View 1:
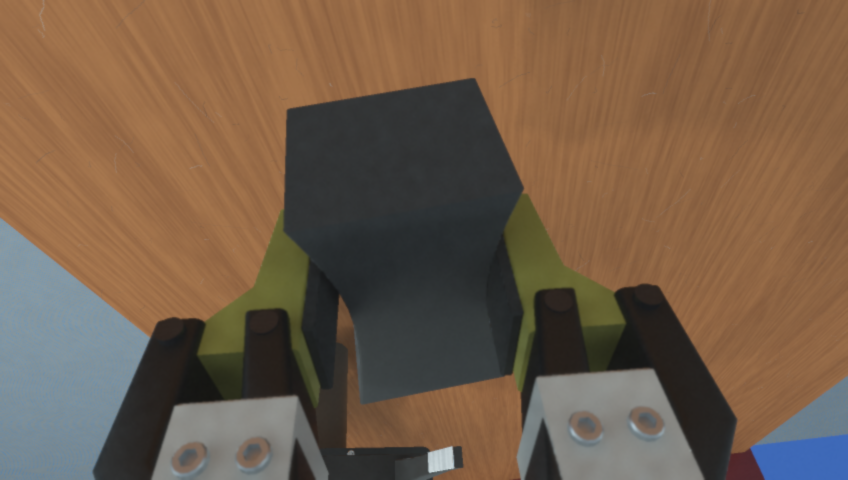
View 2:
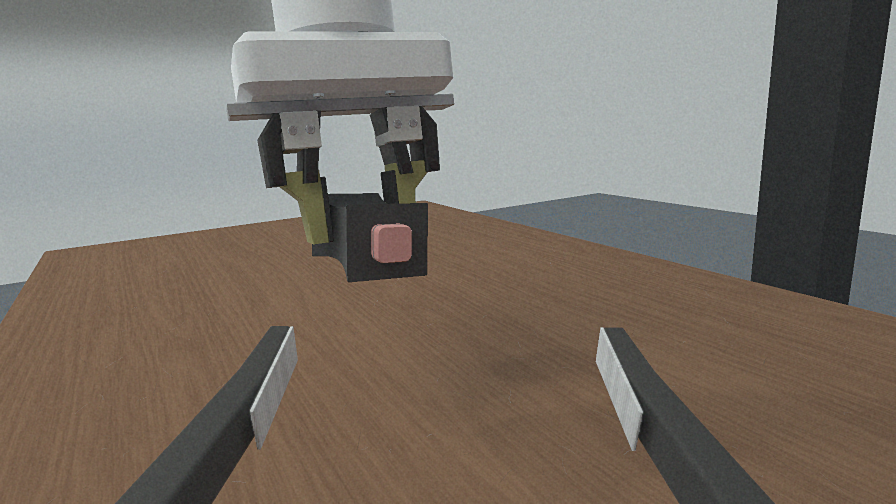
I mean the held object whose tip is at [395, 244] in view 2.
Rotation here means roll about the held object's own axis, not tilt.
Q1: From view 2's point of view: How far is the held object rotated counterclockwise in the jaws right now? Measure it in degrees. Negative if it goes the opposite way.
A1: -5
